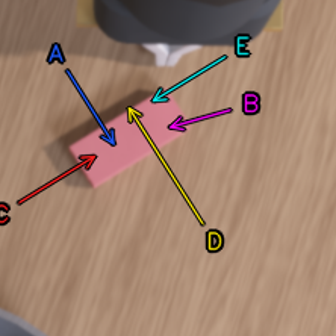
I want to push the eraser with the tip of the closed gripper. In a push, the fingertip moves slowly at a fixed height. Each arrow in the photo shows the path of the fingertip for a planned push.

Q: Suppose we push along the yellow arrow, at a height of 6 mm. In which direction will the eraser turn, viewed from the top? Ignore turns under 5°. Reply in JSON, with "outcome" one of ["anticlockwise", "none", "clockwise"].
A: {"outcome": "anticlockwise"}
